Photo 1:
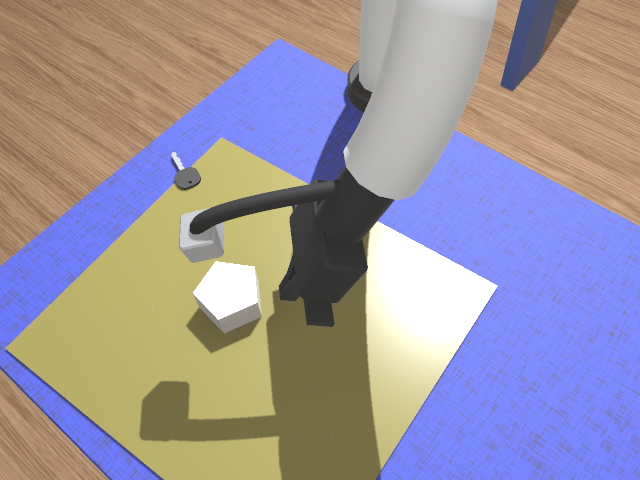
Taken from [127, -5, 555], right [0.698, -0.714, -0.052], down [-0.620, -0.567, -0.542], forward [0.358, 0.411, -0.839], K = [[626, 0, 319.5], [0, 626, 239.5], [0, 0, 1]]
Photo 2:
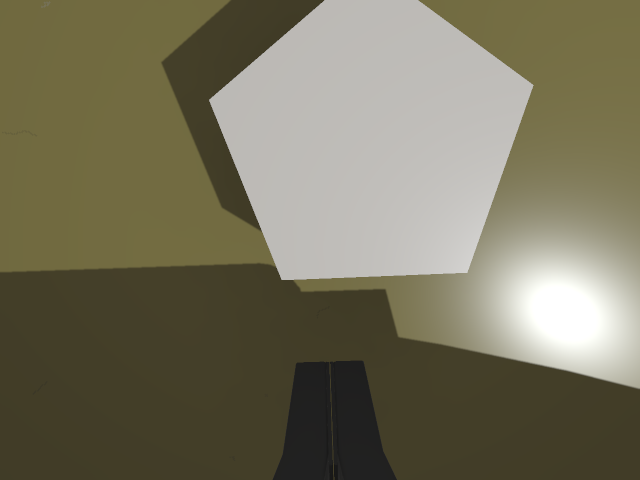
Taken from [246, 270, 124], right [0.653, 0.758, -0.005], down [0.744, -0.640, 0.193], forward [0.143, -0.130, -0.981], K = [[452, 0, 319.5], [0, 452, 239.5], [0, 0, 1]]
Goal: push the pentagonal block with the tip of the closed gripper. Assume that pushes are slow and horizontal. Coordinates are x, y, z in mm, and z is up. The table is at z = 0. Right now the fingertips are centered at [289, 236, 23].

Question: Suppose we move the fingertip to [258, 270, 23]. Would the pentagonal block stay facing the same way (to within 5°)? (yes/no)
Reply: yes
